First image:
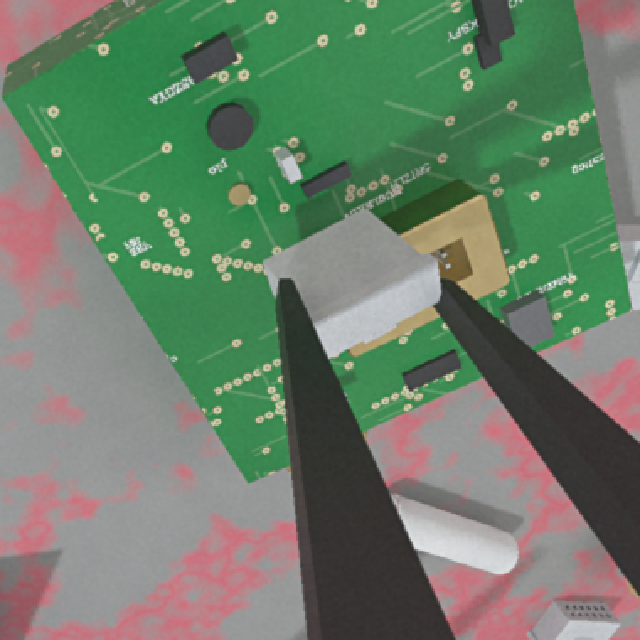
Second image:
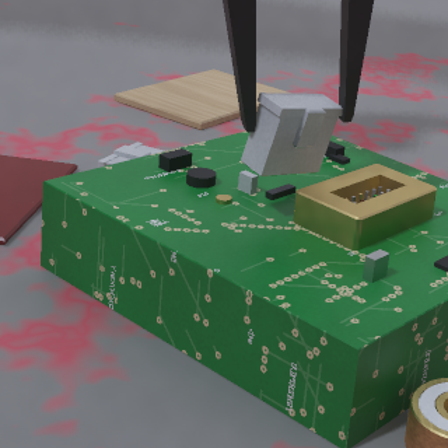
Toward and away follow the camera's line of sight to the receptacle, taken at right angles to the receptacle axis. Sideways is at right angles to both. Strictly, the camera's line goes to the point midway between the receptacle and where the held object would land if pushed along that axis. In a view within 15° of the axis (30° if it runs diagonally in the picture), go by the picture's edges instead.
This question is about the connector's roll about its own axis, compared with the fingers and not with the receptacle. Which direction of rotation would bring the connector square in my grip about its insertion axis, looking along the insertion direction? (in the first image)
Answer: Clockwise
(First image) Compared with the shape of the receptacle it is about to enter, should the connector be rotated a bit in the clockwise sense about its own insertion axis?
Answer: No
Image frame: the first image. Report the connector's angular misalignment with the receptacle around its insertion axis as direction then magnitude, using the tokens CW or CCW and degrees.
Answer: CW 5
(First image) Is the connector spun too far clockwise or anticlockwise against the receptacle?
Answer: clockwise
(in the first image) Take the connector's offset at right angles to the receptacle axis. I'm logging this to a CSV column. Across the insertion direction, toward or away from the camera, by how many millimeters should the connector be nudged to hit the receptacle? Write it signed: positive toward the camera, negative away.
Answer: -19.0
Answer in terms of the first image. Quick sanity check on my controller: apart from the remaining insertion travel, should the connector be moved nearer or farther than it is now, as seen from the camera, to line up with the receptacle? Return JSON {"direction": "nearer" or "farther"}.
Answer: {"direction": "farther"}
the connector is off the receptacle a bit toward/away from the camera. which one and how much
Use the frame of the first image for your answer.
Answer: toward, 19.0 mm
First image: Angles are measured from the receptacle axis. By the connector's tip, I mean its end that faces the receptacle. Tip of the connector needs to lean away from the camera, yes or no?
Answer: Yes
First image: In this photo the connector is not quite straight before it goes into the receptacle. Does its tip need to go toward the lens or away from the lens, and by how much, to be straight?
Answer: Away from the lens, 11°
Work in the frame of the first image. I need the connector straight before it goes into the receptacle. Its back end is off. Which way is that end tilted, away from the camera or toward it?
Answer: Away from the camera.
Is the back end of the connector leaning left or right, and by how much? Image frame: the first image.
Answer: Right, 5°
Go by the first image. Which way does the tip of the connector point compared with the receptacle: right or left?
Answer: Left
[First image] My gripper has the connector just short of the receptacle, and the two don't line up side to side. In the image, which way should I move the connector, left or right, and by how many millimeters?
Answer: Right, 8.7 mm
